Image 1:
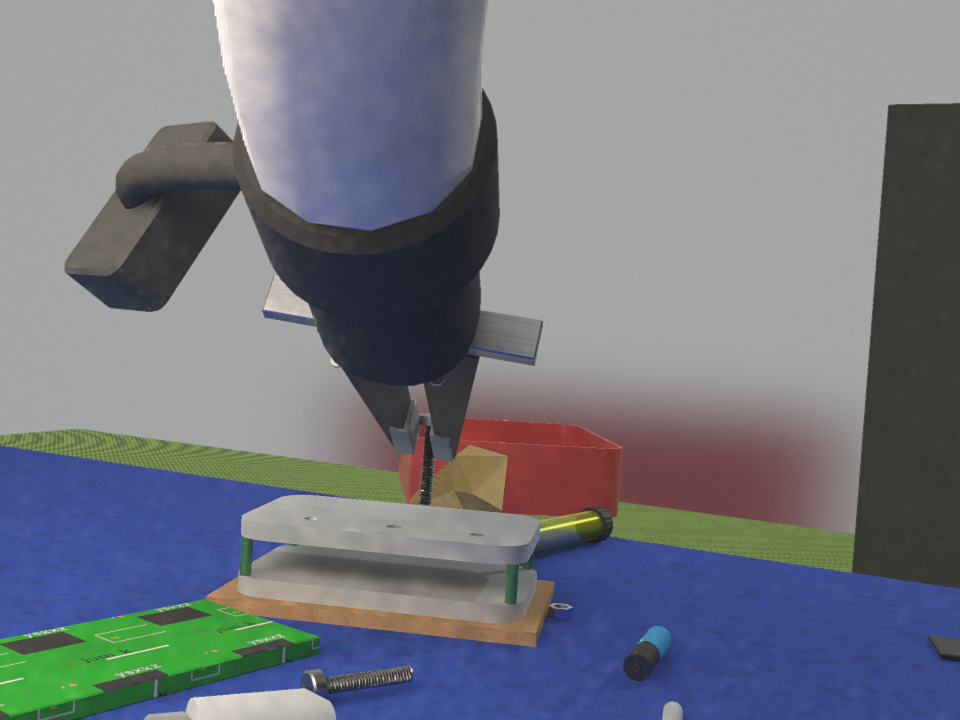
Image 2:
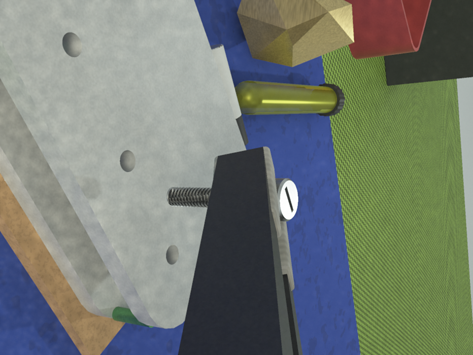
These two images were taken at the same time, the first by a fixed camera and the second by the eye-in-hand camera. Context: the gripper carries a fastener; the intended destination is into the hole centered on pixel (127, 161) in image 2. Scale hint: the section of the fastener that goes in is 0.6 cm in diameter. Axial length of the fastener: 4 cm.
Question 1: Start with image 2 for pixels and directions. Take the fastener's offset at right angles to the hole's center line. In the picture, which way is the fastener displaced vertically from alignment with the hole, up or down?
Down

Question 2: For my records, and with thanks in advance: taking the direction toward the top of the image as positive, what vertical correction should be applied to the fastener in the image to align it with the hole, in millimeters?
+11 mm

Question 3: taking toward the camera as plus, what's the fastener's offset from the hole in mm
-8 mm

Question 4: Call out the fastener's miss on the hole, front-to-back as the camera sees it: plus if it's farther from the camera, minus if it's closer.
+8 mm

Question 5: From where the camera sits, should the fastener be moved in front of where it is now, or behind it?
in front
